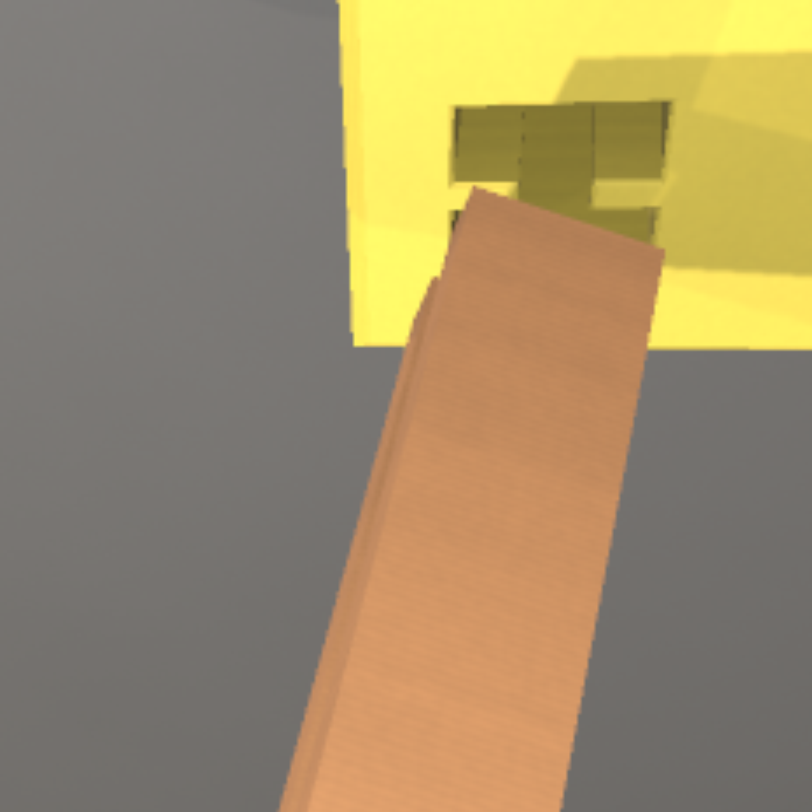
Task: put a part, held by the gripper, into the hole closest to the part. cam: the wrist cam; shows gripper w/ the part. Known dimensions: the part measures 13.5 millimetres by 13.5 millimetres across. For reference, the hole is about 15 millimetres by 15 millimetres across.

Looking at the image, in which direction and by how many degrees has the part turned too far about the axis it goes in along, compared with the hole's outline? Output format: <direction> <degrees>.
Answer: clockwise 19
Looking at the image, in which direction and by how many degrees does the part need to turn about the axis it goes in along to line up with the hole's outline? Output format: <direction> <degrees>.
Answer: counterclockwise 19
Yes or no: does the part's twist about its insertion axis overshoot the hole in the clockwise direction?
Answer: Yes
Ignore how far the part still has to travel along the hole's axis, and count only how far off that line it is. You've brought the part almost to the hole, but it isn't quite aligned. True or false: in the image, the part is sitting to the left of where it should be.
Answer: True
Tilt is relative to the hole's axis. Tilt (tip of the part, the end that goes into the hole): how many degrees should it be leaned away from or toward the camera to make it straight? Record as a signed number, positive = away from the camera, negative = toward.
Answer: 6°
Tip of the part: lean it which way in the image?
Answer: Left
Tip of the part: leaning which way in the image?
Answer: Right
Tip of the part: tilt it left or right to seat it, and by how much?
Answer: Left by 7°
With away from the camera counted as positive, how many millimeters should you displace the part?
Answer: 1 mm
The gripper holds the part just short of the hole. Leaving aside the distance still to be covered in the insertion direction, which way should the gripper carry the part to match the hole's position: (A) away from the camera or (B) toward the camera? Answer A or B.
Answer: A
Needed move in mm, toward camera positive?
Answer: -1 mm
